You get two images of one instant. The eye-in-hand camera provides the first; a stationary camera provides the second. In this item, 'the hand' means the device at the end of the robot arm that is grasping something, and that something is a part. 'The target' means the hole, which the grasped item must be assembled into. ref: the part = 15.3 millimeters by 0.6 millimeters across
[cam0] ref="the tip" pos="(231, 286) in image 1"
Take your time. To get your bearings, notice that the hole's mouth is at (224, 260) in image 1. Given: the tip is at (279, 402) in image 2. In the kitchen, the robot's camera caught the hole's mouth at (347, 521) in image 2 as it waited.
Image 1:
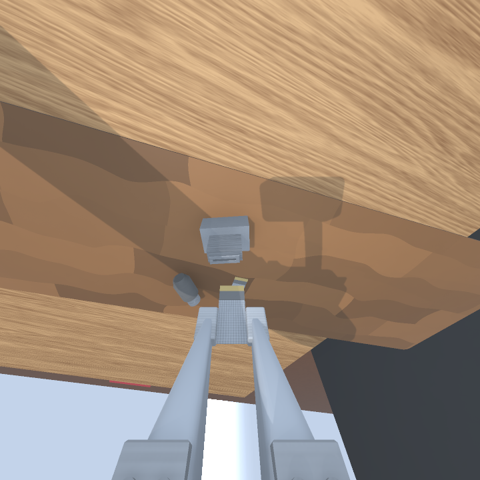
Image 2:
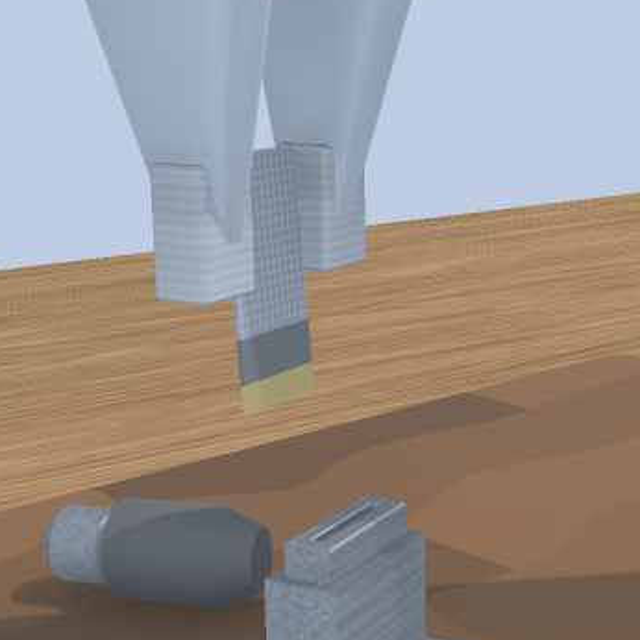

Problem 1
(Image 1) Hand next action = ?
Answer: Tilt the part's rear end 4° toward the viewer, pivoting on its tip. Roll it 4° anticlockwise, as seen from its rear end. Move the part 6 mm to the left and 7 mm toward the viewer. Then push it straight in.
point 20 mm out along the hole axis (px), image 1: (223, 281)
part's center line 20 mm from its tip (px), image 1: (231, 316)
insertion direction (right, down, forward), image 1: [0.00, -0.54, 0.84]
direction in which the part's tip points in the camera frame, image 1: [0.00, -0.60, 0.80]
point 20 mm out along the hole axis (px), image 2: (344, 380)
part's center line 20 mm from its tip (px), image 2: (266, 253)
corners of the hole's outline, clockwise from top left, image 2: (311, 538), (370, 502), (380, 504), (322, 540)
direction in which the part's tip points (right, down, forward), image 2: [0.07, 0.96, 0.25]
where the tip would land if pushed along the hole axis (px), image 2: (283, 523)
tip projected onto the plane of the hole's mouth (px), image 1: (232, 267)
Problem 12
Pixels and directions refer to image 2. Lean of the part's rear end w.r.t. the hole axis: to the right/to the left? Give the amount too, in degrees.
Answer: 3° left
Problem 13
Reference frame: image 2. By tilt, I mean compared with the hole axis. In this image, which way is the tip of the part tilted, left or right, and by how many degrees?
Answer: Right, 3 degrees
